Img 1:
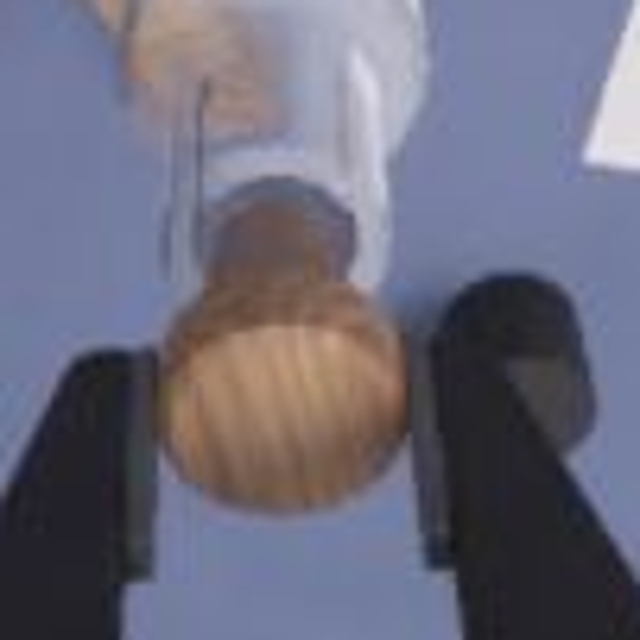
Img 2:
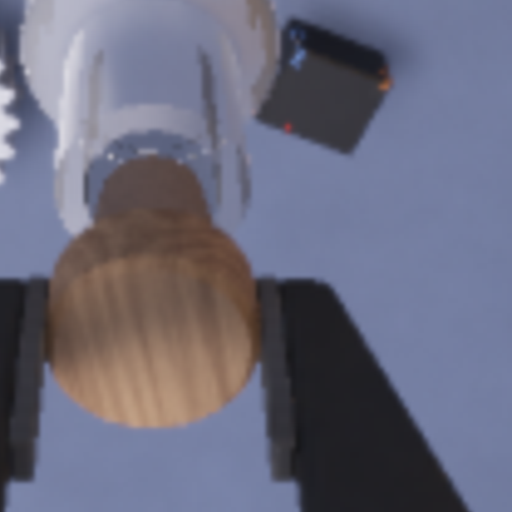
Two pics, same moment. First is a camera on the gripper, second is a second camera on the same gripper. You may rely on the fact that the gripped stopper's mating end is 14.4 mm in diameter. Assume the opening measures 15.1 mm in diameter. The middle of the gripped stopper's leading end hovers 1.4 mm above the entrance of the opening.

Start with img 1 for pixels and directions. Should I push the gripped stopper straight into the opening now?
Yes. It's lined up and straight, so push it straight in.
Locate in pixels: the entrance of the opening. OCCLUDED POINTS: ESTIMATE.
(275, 244)
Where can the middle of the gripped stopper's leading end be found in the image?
(275, 250)
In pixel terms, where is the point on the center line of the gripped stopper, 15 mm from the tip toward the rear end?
(279, 350)
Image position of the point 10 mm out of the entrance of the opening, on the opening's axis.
(277, 308)
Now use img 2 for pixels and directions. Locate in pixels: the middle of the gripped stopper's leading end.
(152, 200)
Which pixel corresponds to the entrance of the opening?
(152, 191)
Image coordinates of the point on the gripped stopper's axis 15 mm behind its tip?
(152, 282)
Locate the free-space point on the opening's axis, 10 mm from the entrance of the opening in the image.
(153, 244)
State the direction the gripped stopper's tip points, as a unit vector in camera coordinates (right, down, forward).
[0.00, -0.55, 0.84]
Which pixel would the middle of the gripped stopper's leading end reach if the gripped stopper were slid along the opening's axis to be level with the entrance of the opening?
(152, 193)
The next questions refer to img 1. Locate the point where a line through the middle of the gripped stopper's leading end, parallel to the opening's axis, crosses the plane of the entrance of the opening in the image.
(275, 242)
